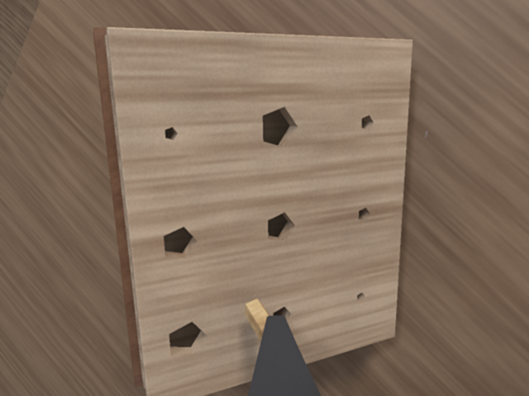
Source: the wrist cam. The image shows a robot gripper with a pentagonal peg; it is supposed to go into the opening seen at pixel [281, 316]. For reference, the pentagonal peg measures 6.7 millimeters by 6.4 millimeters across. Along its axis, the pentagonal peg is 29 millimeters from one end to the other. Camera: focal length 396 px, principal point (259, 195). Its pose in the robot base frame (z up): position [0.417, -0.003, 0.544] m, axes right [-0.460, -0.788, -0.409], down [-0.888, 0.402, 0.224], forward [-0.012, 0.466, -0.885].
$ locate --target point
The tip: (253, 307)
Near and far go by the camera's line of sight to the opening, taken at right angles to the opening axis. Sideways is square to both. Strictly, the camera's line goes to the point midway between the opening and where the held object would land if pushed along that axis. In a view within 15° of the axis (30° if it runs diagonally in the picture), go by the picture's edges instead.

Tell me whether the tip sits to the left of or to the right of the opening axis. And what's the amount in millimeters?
Left, 5.2 mm
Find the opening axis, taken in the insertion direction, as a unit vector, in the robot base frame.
[0.35, 0.64, -0.68]
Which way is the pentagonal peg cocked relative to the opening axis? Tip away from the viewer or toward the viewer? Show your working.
Tip at (253, 307)
10 mm back along its center line: (265, 327)
If it were straight, that would be at (265, 322)
The difference has a component of 3.8 px away from the viewer
At about 2.63 px/mm, that's 3.8 / 2.63 = 1.4 mm
Its tail end leans asin(1.4 / 10) = 8° that way, so its tip points toward the viewer
=> Toward
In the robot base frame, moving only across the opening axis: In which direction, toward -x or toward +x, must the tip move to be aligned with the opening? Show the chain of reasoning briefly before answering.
Move to the right ≈ 5.2 mm, along [0.22, -0.77, -0.60]
Move away from the viewer ≈ 17.0 mm, along [-0.91, 0.06, -0.41]
x: 5.2 × 0.22 + 17.0 × -0.91 = -14.3 mm
=> -x
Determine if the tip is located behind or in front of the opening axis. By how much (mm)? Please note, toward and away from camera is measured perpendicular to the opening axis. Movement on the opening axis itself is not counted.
In front, 17.0 mm
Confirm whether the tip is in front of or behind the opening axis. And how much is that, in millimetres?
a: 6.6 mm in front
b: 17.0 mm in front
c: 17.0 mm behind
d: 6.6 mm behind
b
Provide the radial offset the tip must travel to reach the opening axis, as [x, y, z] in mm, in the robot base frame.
[-14.3, -3.0, -10.1]
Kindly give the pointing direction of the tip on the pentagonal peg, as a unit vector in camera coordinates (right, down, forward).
[-0.39, -0.37, 0.84]
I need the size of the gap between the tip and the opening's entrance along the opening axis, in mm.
7.7 mm
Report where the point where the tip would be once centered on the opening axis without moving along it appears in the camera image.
(291, 327)
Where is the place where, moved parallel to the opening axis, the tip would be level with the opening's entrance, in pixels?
(245, 297)
